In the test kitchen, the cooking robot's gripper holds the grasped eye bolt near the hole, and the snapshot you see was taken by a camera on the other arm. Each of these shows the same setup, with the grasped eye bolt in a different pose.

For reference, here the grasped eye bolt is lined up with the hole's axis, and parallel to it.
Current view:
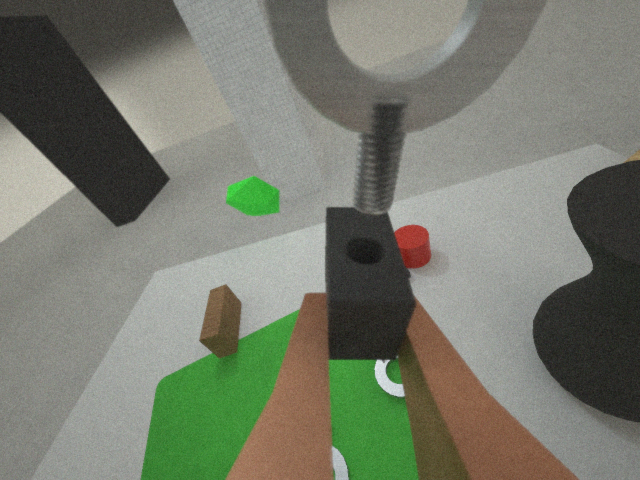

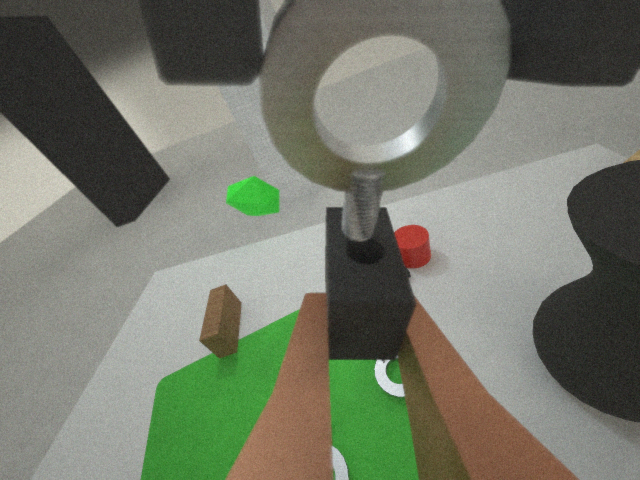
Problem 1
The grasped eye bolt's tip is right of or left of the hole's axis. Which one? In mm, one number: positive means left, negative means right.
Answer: 2.3
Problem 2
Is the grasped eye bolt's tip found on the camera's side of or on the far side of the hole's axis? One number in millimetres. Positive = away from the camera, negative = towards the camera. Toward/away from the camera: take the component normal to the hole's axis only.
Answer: 6.2
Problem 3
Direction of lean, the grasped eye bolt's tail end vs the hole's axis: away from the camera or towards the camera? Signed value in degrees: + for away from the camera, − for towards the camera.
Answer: -14

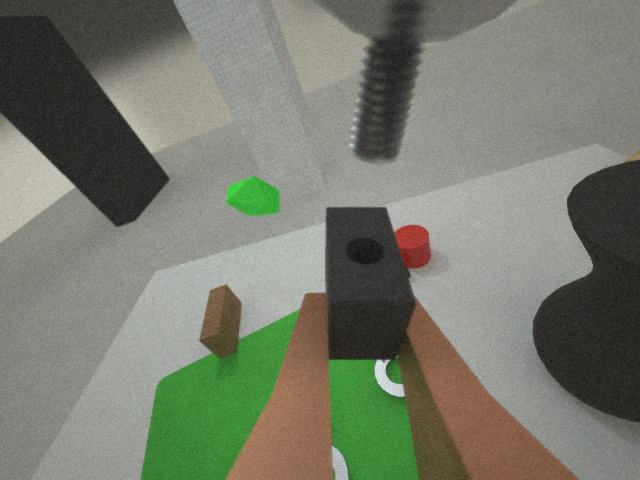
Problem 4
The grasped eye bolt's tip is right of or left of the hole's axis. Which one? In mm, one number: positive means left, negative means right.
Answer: 0.9
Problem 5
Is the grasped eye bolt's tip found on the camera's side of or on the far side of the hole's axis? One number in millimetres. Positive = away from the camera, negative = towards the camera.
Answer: -5.0
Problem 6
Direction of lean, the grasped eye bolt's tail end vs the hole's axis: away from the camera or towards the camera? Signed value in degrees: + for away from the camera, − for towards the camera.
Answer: 2

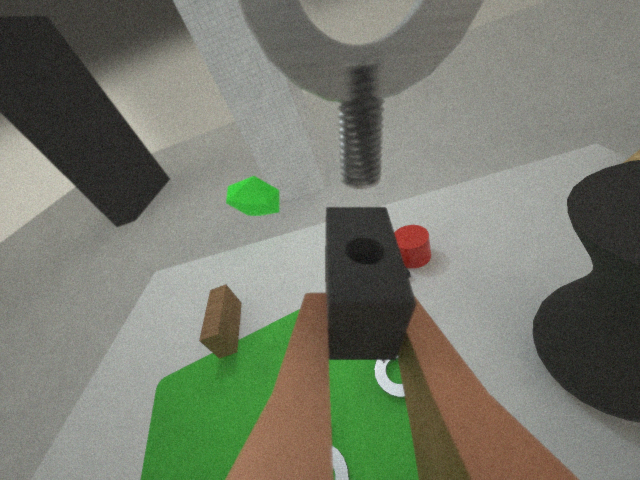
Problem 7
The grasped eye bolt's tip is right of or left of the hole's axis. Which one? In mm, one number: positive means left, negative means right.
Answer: 2.7
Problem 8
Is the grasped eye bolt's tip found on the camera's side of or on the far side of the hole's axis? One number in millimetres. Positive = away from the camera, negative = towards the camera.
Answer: 2.2
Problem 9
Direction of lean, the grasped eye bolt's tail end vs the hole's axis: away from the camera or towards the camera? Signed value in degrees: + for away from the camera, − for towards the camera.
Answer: 5

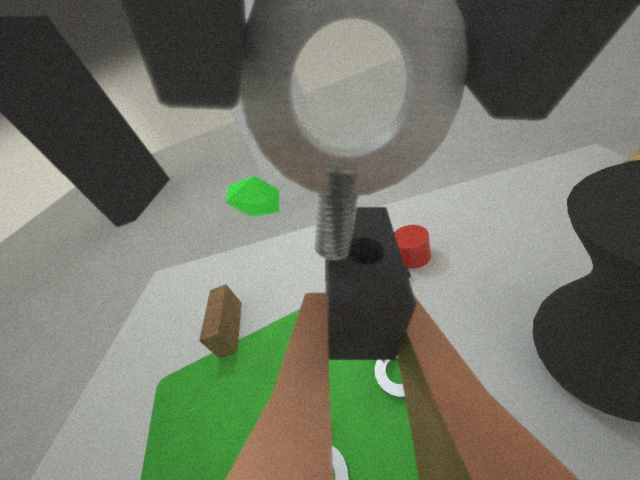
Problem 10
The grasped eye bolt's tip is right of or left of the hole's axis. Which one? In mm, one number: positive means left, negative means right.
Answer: 7.4
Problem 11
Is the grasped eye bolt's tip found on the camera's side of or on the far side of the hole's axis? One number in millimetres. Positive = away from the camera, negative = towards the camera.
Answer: -1.7
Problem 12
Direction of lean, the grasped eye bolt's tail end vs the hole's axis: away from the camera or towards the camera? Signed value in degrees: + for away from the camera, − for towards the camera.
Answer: 6

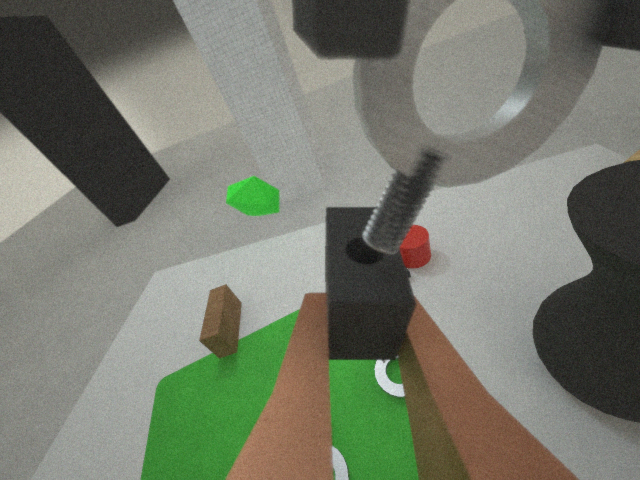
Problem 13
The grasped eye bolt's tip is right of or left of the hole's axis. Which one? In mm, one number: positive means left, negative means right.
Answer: -2.8
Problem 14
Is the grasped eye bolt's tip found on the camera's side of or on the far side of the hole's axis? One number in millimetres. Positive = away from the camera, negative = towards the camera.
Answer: -3.7
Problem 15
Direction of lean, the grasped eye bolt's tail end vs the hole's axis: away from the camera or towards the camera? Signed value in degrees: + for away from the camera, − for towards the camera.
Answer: 15

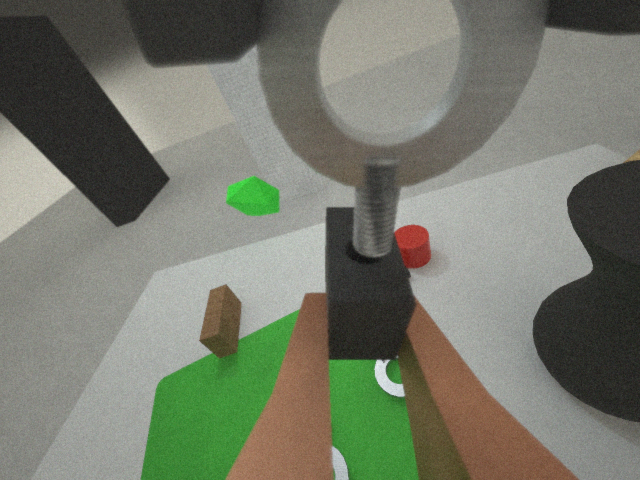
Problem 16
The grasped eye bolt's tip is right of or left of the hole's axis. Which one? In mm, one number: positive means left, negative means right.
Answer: -1.4
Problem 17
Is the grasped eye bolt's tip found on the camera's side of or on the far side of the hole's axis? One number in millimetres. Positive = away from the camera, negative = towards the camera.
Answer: -3.4

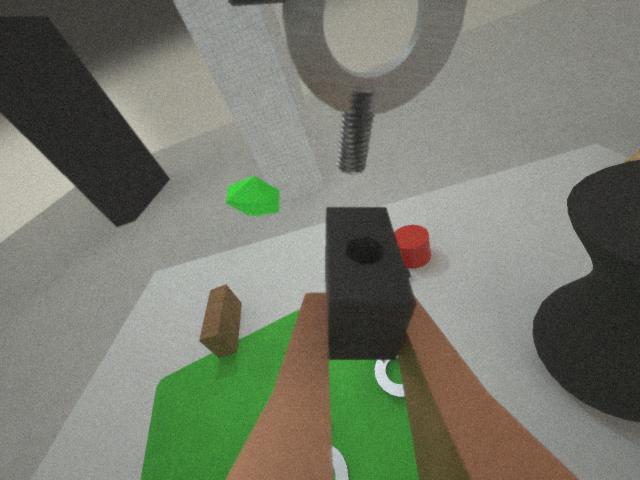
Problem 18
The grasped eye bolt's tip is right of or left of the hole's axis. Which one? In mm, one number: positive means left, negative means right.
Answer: 5.6
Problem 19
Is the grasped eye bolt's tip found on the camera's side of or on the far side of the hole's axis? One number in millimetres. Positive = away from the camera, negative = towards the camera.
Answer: 22.4
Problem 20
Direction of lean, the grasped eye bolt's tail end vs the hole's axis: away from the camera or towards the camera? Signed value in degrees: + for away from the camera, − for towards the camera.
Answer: 1
